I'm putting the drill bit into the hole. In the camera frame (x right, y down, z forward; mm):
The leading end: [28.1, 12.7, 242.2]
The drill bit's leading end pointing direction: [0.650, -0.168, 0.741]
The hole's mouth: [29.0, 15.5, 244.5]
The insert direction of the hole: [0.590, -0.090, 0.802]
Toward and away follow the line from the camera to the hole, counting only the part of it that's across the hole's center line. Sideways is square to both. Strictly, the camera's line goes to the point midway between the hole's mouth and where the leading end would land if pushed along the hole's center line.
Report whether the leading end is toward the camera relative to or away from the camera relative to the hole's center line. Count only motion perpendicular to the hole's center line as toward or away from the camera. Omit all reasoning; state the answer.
Toward

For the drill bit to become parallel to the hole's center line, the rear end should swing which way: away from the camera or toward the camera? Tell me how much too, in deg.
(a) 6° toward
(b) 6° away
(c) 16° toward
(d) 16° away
a

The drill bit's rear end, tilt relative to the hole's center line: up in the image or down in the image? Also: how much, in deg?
3° down

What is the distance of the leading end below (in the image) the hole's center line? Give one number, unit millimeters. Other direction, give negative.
-2.6
